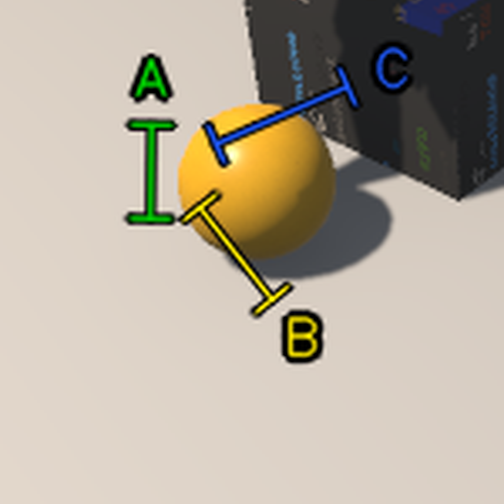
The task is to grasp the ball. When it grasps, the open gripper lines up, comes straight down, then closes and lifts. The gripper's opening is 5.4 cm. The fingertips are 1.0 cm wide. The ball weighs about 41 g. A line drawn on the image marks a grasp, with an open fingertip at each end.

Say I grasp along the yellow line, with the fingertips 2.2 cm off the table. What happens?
A finger hits the ball on the way in.
